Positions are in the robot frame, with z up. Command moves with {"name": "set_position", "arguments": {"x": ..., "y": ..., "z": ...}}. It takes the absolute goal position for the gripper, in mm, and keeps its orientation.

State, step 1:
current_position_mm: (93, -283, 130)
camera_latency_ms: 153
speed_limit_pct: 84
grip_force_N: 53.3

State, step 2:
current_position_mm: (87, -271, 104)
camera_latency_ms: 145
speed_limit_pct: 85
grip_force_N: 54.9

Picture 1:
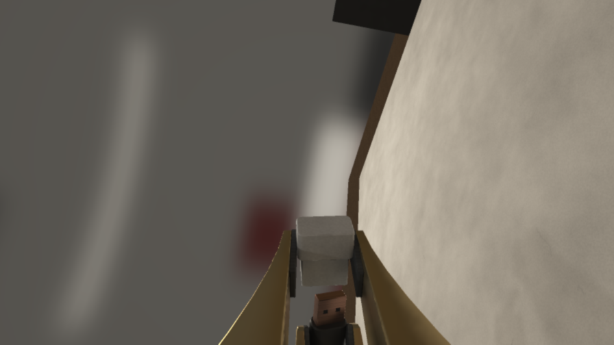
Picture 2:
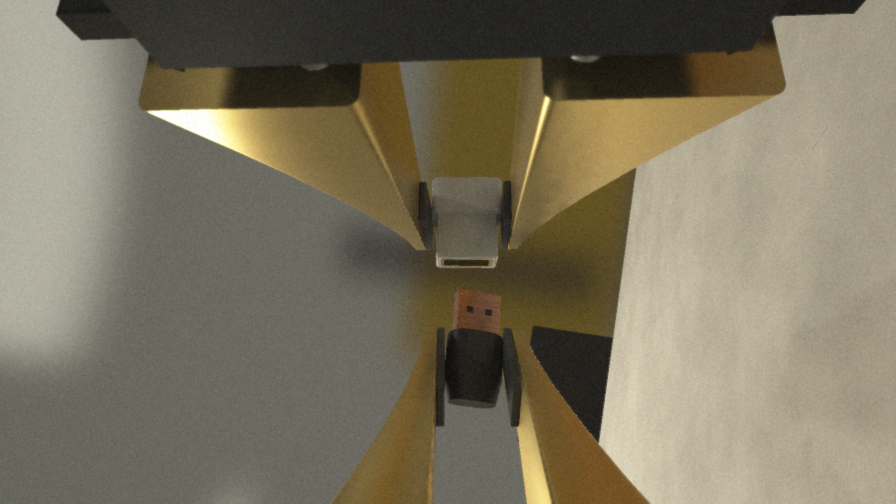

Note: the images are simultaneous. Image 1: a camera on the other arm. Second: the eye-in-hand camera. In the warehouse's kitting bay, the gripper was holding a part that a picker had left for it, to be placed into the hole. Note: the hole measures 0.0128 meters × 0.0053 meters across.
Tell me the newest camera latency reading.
145 ms
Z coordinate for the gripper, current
104
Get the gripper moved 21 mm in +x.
{"name": "set_position", "arguments": {"x": 108, "y": -271, "z": 104}}
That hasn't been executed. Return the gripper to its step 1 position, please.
{"name": "set_position", "arguments": {"x": 93, "y": -283, "z": 130}}
